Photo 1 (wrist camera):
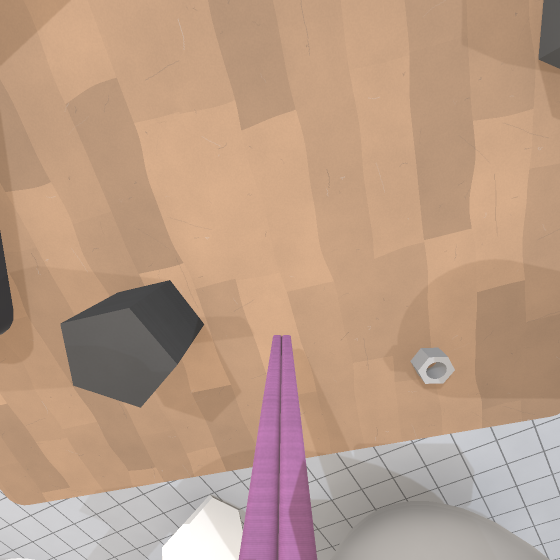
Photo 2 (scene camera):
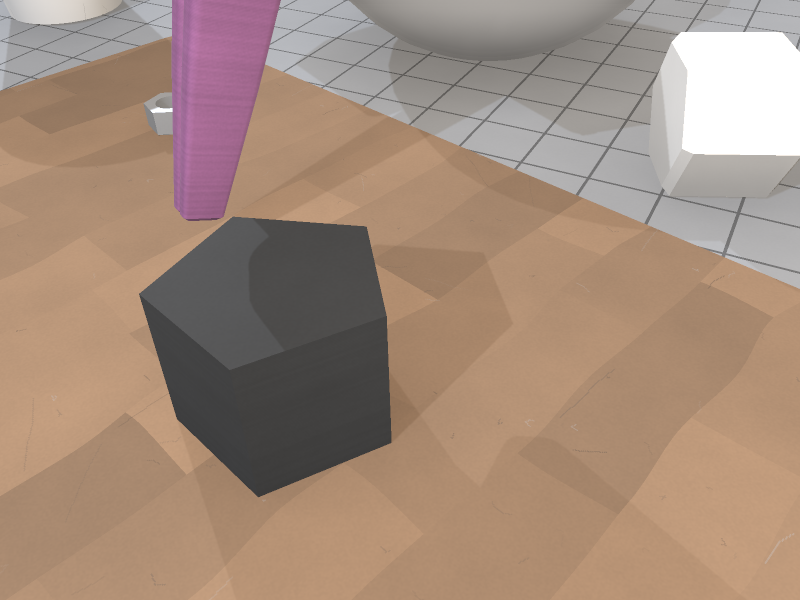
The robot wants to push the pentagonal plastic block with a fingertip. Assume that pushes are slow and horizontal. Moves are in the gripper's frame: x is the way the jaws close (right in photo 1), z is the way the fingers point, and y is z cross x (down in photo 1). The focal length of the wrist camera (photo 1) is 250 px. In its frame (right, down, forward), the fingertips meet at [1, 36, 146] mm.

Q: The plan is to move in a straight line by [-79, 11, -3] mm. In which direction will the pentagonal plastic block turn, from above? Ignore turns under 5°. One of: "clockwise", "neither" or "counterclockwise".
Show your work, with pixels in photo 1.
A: The push goes from [282, 341] to [152, 357].
In photo 1, it goes mostly left.
The center of mass is at [140, 337]. Projected to the push's height, it's at [147, 331].
The push's line passes below the center of mass.
Pushing left, below the center of mass, turns it clockwise.
Answer: clockwise
